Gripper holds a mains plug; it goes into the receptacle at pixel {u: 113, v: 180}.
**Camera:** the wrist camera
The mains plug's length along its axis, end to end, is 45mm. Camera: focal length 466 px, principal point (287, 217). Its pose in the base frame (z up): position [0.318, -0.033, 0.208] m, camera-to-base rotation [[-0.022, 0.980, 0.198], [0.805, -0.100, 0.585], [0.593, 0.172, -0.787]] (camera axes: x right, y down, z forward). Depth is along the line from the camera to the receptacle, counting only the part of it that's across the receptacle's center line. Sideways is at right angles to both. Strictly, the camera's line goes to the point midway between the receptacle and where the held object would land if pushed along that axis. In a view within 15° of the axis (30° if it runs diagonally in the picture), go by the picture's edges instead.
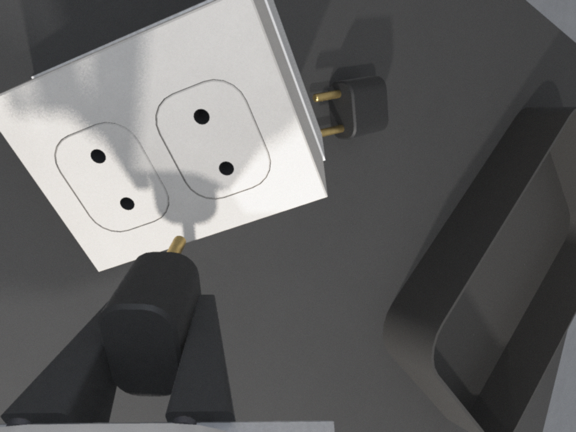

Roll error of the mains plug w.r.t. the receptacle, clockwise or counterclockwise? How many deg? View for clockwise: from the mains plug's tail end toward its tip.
clockwise, 20°
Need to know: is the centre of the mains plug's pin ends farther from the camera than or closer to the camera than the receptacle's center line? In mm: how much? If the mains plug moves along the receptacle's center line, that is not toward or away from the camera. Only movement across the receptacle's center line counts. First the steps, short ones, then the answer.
Tip at (183, 264), receptacle at (113, 180)
Gap along the axis ≈ 9.8 mm
Pushed straight in, it lands at (189, 248)
Its miss has a component of 25.5 px farther from the camera
Scale that way ≈ 2.36 px/mm
Offset = 25.5 / 2.36 = 10.8 mm
Answer: farther, 10.8 mm
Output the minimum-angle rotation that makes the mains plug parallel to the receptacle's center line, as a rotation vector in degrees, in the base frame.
[-1, 2, 2]
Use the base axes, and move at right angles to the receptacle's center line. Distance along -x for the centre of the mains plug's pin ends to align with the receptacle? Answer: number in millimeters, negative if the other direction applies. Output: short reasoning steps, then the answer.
Move right ≈ -34.4 mm, along [0.50, 0.78, 0.39]
Move farther from the camera ≈ -10.8 mm, along [0.81, -0.26, -0.52]
x: -34.4 × 0.5 + -10.8 × 0.81 = -25.9 mm
Answer: 25.9
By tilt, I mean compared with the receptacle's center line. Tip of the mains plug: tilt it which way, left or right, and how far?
3° to the left
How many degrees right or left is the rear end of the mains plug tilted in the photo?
3° left.
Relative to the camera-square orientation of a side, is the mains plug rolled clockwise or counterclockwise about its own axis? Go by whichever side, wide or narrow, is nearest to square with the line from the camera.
counterclockwise
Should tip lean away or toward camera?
toward
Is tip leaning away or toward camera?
away
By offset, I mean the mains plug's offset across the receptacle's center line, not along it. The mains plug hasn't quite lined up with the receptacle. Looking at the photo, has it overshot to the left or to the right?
It has overshot to the right.
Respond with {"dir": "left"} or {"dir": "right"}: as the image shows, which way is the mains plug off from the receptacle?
{"dir": "right"}
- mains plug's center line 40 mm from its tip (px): (147, 341)
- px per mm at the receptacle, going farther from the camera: 2.5
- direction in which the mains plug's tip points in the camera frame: [0.04, -0.44, 0.90]
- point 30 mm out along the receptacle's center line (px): (76, 224)
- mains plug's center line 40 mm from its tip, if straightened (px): (152, 346)
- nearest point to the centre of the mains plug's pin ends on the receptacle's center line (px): (102, 193)
